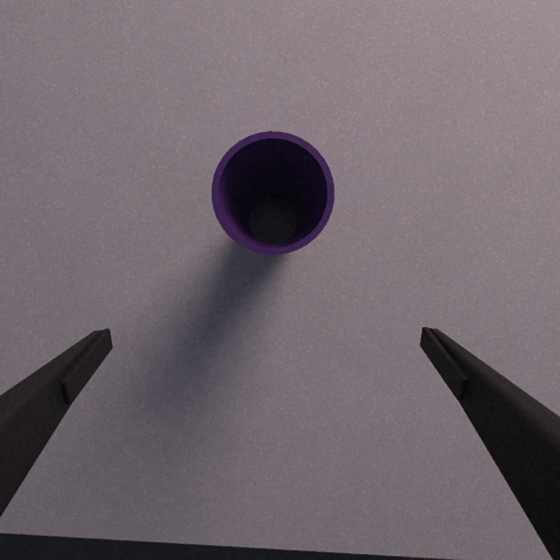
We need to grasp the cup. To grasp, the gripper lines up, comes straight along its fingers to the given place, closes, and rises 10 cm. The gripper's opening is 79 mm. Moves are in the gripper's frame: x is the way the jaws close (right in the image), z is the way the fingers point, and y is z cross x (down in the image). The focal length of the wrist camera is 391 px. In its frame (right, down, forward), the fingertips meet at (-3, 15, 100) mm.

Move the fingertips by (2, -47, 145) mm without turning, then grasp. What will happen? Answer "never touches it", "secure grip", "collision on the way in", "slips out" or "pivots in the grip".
slips out
